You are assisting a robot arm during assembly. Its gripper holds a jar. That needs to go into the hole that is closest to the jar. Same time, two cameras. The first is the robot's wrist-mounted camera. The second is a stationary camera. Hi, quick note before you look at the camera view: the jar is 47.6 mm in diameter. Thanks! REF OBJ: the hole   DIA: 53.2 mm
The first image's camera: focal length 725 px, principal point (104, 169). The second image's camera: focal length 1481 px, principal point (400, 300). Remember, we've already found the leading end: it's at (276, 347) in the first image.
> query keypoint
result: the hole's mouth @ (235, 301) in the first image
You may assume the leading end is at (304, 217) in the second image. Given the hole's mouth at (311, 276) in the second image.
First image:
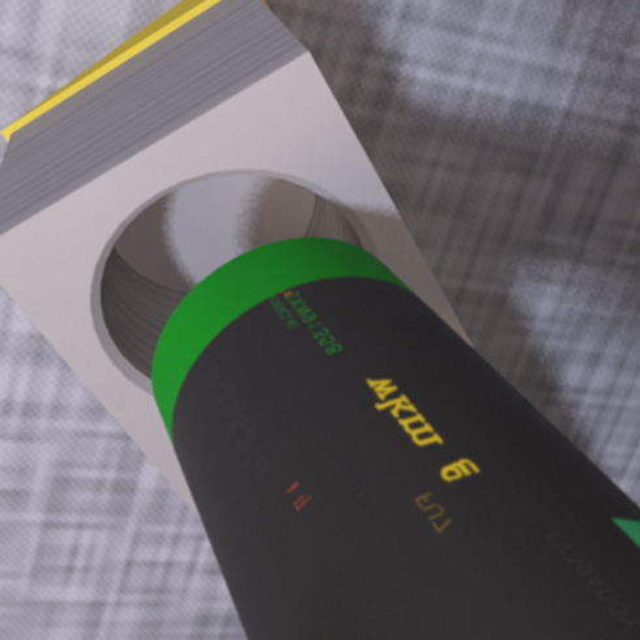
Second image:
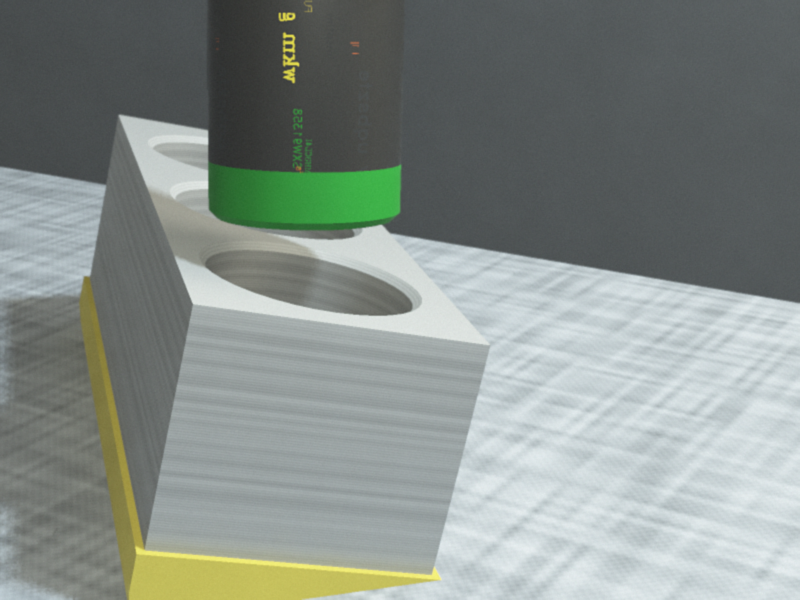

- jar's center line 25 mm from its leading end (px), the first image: (347, 453)
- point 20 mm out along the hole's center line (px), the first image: (253, 368)
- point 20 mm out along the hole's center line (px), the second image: (328, 200)
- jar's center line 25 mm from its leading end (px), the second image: (305, 116)
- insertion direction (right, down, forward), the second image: [-0.22, 0.94, 0.26]
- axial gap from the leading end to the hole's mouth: 14.1 mm
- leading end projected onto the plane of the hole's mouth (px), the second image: (293, 270)
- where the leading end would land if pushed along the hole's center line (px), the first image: (261, 302)

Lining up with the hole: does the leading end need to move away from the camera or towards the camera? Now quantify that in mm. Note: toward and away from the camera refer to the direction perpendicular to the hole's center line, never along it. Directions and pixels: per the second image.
1.9 mm towards

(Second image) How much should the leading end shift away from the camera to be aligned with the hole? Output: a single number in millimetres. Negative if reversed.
-1.9

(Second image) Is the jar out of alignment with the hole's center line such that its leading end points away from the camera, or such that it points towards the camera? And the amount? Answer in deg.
4 degrees towards

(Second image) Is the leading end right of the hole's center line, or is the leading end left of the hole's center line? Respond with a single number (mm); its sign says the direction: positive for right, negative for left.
-4.8

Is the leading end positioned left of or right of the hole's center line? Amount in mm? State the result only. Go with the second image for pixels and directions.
4.8 mm left

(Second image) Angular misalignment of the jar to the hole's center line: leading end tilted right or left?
right

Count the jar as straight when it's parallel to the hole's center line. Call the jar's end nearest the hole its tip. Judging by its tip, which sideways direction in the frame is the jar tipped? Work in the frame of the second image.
Right

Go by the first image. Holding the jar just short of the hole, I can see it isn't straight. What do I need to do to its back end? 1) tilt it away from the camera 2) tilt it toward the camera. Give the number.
2

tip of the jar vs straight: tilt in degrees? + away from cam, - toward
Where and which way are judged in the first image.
-4°
